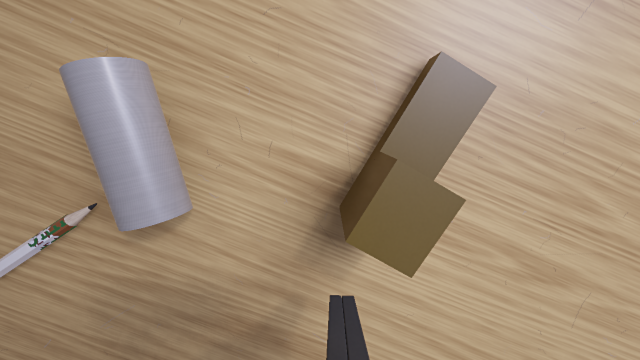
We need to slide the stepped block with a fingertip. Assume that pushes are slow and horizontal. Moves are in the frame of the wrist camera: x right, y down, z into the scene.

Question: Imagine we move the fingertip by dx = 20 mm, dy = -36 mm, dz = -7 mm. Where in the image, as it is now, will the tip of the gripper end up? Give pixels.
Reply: (386, 238)

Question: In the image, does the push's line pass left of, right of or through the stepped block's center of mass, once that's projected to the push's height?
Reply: Through it

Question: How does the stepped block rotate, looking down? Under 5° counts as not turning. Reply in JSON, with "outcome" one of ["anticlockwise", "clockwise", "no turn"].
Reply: {"outcome": "no turn"}

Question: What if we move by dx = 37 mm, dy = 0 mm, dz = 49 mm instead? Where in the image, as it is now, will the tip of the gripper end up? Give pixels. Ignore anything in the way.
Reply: (391, 274)

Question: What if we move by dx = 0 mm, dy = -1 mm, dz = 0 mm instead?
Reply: (341, 306)

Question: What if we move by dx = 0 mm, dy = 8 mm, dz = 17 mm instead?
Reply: (339, 309)

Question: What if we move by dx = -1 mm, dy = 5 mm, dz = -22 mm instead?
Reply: (343, 345)

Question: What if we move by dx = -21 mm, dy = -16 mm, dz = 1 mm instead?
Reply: (299, 274)
